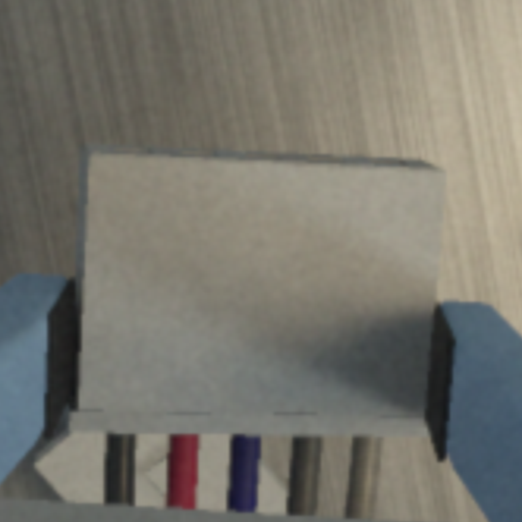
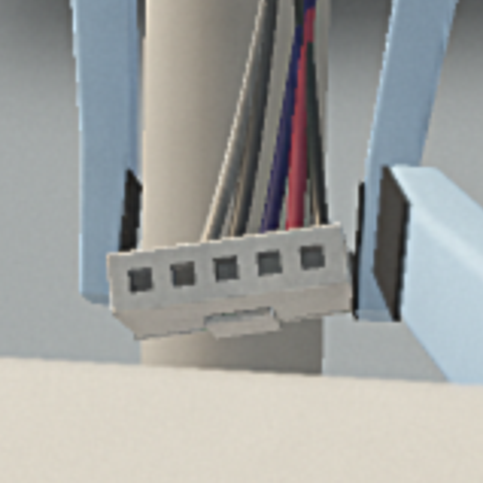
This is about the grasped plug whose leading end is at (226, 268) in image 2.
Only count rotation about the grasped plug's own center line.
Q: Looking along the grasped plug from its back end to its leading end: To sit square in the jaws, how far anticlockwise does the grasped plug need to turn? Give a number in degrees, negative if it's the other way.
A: 11
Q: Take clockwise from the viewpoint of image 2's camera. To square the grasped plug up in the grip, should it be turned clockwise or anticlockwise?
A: clockwise
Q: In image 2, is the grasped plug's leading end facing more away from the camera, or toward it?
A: toward
